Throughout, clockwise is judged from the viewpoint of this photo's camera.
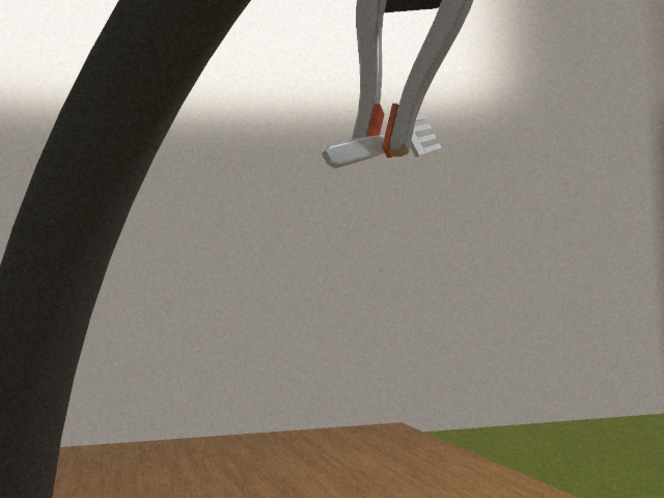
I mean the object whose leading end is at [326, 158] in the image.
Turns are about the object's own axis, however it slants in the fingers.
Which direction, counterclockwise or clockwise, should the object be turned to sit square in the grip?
Clockwise
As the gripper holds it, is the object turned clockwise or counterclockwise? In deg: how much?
Counterclockwise, 28°
